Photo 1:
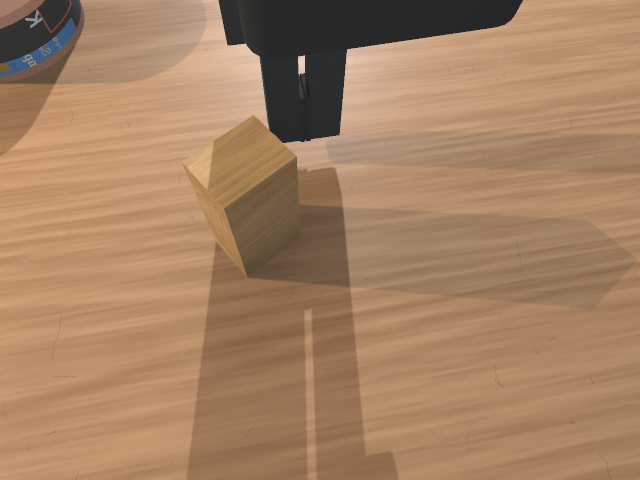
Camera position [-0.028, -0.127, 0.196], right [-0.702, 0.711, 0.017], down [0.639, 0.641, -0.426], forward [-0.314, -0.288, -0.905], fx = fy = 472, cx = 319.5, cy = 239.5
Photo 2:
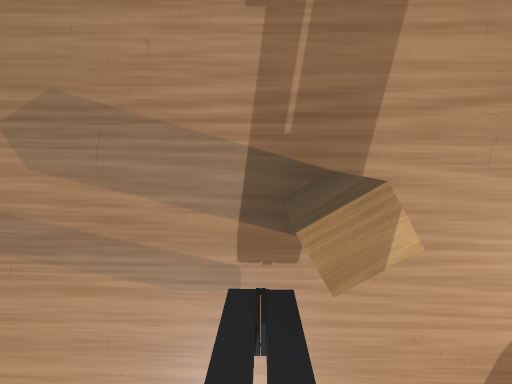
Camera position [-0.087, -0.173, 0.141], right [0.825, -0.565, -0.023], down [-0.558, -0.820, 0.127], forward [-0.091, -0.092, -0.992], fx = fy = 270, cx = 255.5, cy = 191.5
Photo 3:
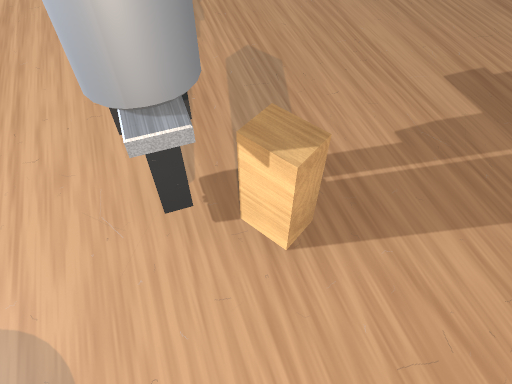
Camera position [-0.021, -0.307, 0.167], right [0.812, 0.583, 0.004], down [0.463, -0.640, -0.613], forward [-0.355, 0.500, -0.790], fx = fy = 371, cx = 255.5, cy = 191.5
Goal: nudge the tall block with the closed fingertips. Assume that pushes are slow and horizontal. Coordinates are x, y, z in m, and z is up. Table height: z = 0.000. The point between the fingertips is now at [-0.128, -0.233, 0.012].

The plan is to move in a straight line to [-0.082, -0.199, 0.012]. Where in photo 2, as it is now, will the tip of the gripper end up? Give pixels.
[301, 195]

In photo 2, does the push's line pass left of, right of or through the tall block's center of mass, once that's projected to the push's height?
Left of it

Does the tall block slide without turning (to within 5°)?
No.
